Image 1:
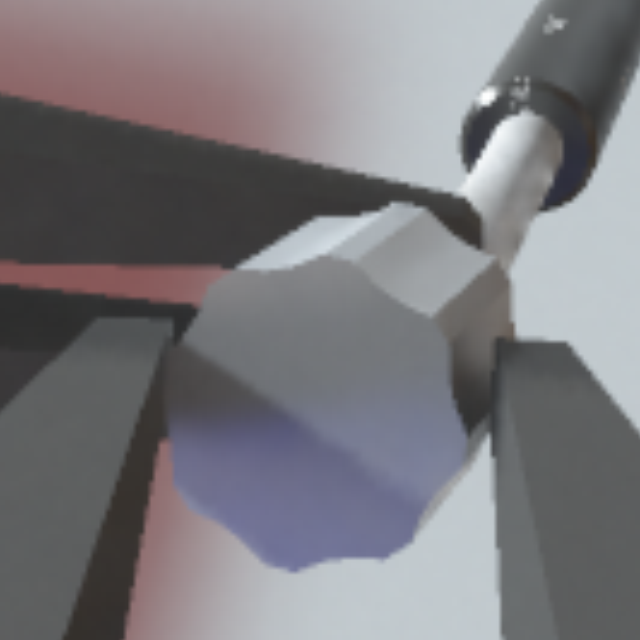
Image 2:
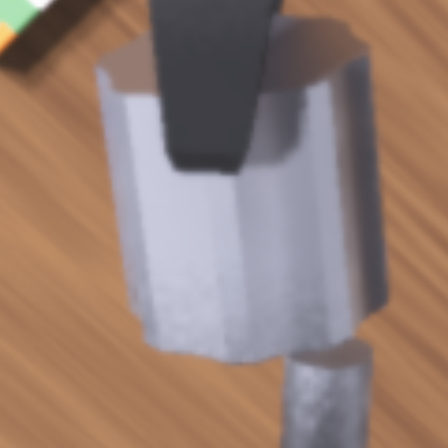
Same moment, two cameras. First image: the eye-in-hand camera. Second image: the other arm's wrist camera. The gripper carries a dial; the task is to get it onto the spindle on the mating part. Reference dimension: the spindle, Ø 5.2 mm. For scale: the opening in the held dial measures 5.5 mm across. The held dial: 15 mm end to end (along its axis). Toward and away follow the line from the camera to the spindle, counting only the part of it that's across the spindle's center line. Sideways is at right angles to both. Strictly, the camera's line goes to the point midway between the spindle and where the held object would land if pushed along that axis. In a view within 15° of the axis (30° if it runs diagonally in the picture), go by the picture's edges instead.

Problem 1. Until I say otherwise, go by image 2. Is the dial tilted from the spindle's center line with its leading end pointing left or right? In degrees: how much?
Right, 7°

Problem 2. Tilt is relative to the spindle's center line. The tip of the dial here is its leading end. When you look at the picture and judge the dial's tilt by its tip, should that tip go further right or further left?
The tip should go further left.

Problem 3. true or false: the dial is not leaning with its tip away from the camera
false

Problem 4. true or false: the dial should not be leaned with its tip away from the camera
true

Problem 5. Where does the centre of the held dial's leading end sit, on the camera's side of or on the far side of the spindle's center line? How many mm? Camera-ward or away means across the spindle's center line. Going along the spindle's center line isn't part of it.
0 mm
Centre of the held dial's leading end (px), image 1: [387, 344]
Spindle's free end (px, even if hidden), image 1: [394, 398]
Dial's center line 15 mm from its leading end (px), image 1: [309, 413]
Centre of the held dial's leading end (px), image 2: [261, 306]
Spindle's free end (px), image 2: [329, 350]
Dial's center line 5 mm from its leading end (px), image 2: [252, 226]
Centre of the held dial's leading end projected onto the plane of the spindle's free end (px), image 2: [260, 347]
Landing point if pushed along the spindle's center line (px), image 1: [397, 327]

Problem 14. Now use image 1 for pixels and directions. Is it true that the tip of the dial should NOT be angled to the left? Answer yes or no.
no

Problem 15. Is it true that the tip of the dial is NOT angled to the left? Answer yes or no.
yes
